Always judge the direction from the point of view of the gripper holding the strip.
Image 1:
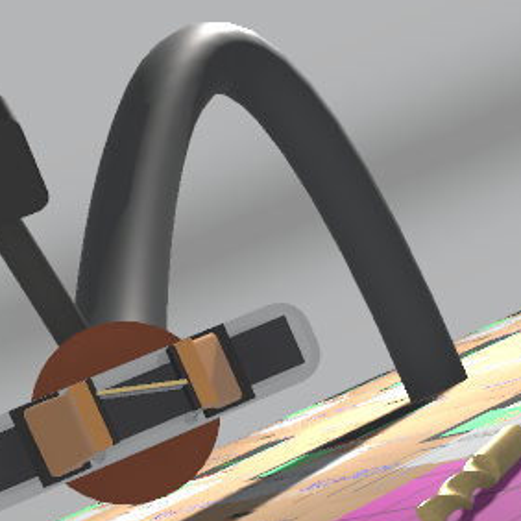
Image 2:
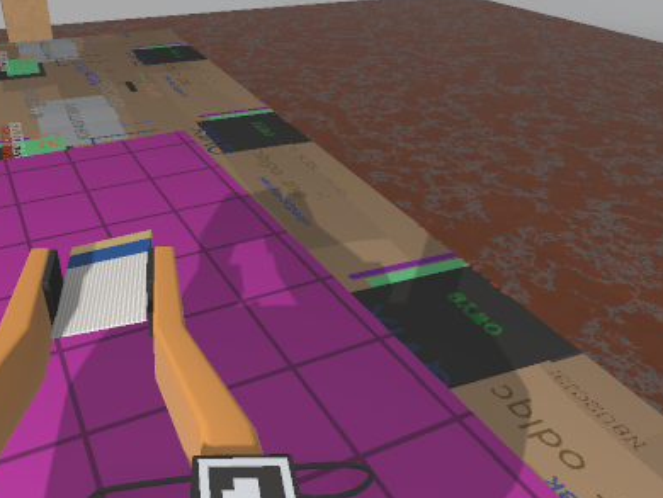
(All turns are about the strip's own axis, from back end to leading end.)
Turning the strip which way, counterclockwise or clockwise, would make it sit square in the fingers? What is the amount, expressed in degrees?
clockwise, 15.4°
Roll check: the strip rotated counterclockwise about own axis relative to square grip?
yes
